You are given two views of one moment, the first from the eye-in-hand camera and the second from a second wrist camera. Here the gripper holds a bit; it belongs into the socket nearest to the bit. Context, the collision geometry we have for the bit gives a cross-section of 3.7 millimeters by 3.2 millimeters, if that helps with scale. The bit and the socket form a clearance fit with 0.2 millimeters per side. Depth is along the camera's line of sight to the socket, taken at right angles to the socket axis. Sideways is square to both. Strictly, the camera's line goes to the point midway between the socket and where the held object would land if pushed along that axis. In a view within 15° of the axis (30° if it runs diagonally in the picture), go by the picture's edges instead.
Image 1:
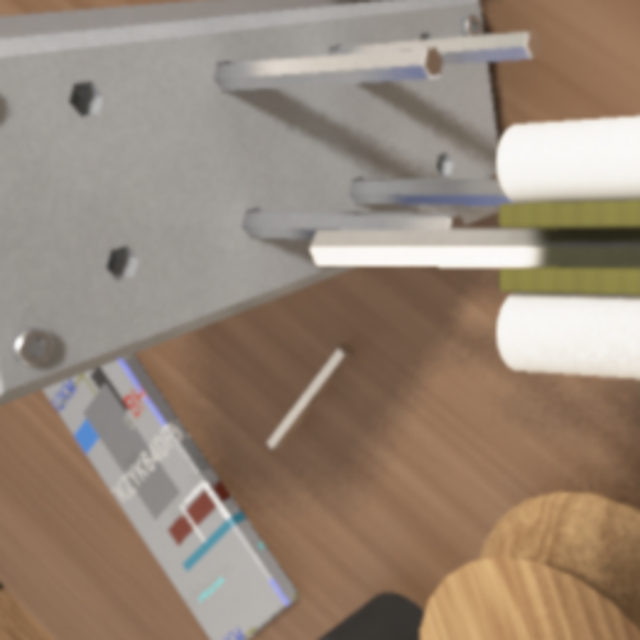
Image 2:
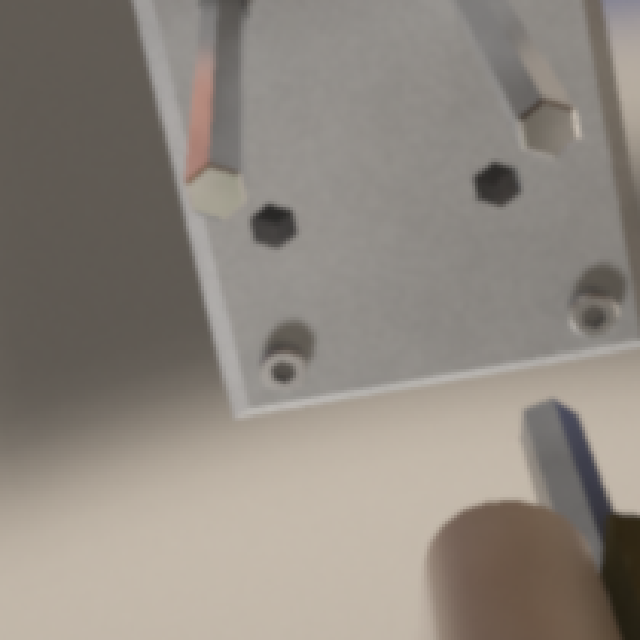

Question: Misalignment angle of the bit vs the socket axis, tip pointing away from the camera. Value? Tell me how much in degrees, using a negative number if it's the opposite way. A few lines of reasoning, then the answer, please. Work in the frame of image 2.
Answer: If it were straight, the bit would be seen about 36° from end-on
It's seen about 34° from end-on
Its tail end leans 36 - 34 = 2° nearer to the camera, so its tip points further from the camera
Answer: 2
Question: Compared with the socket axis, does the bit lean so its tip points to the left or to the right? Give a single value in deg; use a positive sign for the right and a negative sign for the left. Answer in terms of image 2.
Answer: 1
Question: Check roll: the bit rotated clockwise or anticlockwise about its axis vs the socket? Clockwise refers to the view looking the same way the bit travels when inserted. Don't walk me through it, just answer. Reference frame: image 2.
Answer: Clockwise
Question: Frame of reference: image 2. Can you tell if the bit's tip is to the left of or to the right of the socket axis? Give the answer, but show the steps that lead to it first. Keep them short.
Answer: Tip at (548, 424), socket at (497, 184)
Gap along the axis ≈ 31.6 mm
Pushed straight in, it lands at (462, 186)
Its miss has a component of 33.9 px to the left
Scale that way ≈ 12.36 px/mm
Offset = 33.9 / 12.36 = 2.7 mm
Answer: Left
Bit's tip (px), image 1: (322, 247)
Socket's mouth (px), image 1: (122, 263)
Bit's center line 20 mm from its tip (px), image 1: (488, 247)
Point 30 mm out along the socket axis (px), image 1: (312, 276)
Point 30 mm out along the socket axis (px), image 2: (591, 405)
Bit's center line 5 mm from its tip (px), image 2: (565, 478)
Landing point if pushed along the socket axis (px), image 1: (120, 237)
